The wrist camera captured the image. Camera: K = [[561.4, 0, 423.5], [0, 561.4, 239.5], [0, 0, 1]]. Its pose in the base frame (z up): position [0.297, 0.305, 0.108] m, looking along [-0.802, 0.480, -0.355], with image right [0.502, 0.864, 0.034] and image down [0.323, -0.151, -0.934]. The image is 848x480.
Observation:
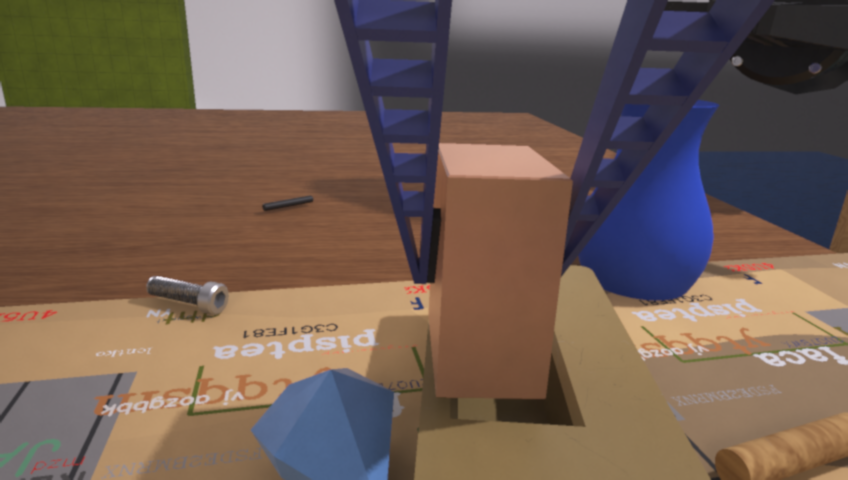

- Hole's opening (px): (508, 364)
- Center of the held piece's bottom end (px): (479, 353)
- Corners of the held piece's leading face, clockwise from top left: (429, 317), (511, 319), (543, 399), (437, 397)
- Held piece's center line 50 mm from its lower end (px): (493, 168)
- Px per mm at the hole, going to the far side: 2.1
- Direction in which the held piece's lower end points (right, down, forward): [-0.04, 0.95, 0.32]
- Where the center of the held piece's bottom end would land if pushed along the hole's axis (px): (478, 361)
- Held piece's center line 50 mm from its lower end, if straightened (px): (494, 169)

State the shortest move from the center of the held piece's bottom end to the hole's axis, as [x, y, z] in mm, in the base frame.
[4.7, 6.4, 0.0]

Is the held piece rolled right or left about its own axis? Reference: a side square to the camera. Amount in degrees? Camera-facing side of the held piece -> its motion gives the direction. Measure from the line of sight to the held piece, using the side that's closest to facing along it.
Right, 10°

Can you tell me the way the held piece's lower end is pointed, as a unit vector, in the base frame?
[0.03, -0.02, -1.00]

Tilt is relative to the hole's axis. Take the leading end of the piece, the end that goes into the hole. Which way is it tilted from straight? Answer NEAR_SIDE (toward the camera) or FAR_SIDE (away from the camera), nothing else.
NEAR_SIDE

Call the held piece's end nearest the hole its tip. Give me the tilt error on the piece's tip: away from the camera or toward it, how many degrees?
Toward the camera, 2°

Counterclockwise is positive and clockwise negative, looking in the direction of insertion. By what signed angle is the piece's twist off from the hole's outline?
+5°

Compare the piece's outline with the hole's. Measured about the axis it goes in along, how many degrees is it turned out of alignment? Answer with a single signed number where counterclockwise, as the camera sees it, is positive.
+5 degrees

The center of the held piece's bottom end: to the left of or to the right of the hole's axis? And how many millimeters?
Left, 7.9 mm

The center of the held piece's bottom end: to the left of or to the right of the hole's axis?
Left

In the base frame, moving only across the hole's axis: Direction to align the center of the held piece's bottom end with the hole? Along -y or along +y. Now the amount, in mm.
+y, 6.4 mm

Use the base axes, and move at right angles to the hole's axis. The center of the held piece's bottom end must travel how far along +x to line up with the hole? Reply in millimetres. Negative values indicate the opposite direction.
+4.7
